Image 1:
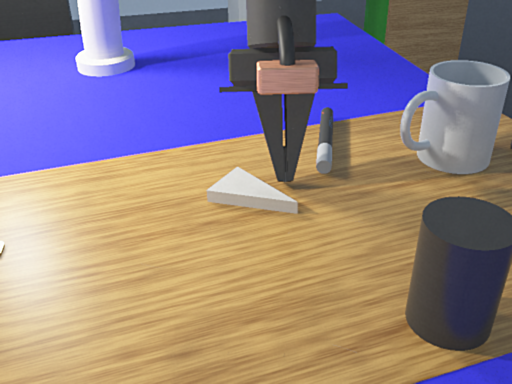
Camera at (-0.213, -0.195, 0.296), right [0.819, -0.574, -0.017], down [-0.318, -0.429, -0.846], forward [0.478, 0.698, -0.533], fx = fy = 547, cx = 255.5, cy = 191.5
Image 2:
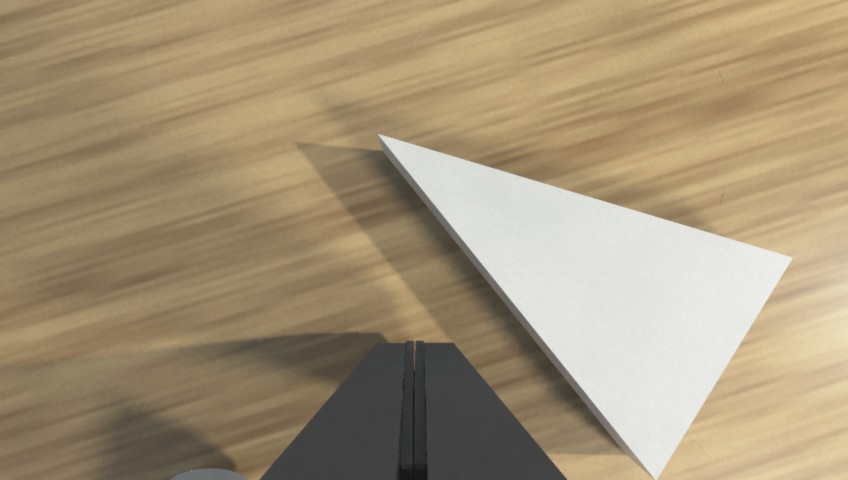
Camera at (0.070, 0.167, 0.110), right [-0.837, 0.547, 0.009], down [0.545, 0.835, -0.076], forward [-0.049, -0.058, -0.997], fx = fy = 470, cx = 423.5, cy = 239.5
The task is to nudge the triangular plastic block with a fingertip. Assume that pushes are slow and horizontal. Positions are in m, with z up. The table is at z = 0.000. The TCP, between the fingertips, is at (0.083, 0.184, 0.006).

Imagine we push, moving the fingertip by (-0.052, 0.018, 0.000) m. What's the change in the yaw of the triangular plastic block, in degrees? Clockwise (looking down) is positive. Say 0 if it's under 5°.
-26

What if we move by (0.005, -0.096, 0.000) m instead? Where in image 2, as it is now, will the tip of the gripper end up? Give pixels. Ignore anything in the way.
(168, 30)

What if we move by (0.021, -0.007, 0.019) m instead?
(291, 428)

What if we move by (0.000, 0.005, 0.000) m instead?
(428, 395)
